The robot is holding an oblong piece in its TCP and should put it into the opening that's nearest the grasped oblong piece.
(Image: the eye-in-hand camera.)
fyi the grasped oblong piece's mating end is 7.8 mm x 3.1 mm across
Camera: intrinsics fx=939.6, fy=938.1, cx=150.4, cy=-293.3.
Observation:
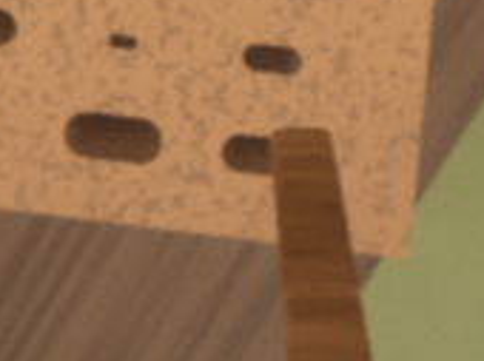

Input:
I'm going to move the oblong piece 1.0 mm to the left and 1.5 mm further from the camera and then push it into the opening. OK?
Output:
No. That move goes the wrong way. Swing the oblong piece's rear end 5° to the right and 12° nearer to the camera, pivoting on its tip. Twist it 9° clockwise, as seen from its rear end. Move the oblong piece 1.0 mm to the left and 1.5 mm nearer to the camera. Then push it straight in.
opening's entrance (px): (272, 59)
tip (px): (300, 137)
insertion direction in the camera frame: [0.04, 0.02, 1.00]
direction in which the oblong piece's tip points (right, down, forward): [0.07, -0.20, 0.98]
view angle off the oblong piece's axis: 36°
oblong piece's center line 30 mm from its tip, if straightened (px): (339, 276)
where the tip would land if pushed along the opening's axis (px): (281, 67)
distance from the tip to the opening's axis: 1.9 mm
